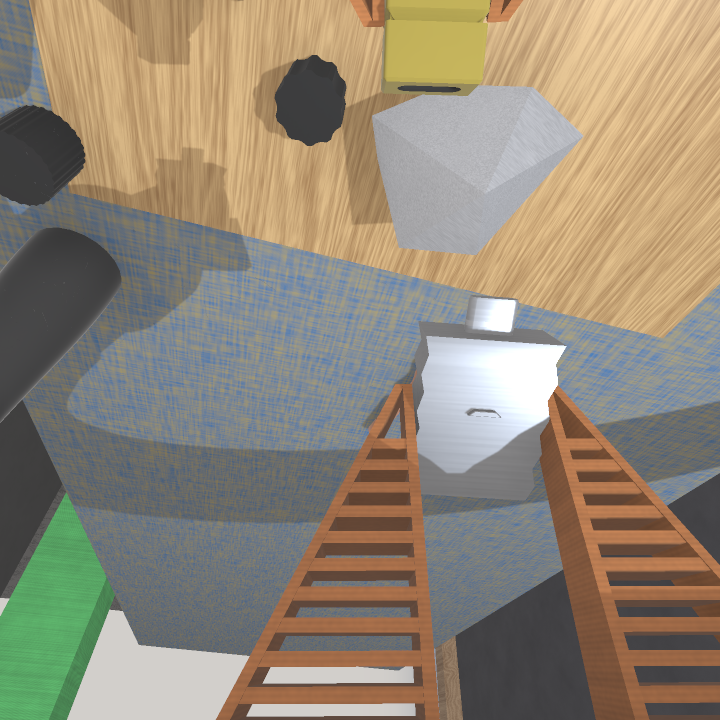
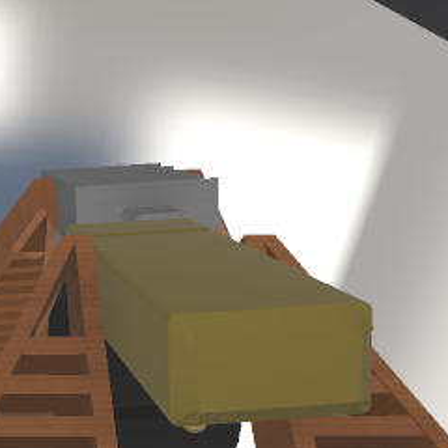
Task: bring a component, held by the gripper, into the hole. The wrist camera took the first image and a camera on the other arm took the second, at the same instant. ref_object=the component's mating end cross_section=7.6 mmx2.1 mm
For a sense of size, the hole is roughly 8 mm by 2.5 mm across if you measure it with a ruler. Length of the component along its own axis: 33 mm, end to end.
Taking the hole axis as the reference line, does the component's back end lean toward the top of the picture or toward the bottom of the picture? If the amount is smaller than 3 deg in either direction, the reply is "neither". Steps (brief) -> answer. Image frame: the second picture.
Tip at (161, 220)
30 mm back along its center line: (100, 193)
If it were straight, that would be at (109, 192)
The difference has a component of 0.7 px toward the bottom of the picture
At about 5.82 px/mm, that's 0.7 / 5.82 = 0.1 mm
Its back end leans asin(0.1 / 30) = 0° that way
Answer: neither

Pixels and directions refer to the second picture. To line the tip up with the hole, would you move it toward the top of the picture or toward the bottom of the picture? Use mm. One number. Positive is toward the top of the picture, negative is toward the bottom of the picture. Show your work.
Tip at (161, 220), hole at (128, 255)
Gap along the axis ≈ 27.8 mm
Pushed straight in, it lands at (242, 262)
Its miss has a component of 8.4 px toward the bottom of the picture
Scale that way ≈ 9.58 px/mm
Offset = 8.4 / 9.58 = 0.9 mm
Answer: 0.9

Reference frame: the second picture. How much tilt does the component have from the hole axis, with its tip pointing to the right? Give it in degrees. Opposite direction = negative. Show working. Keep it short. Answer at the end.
Tip at (161, 220)
30 mm back along its center line: (100, 193)
If it were straight, that would be at (109, 192)
The difference has a component of 8.5 px to the left
At about 5.81 px/mm, that's 8.5 / 5.81 = 1.5 mm
Its back end leans asin(1.5 / 30) = 3° that way, so its tip points to the right
Answer: 3
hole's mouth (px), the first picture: (429, 89)
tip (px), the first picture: (494, 297)
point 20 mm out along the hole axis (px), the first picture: (419, 241)
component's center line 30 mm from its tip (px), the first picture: (464, 469)
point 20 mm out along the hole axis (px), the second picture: (87, 223)
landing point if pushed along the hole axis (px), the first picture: (519, 88)

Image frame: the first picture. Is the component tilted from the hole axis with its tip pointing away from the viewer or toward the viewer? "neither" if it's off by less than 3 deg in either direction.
neither
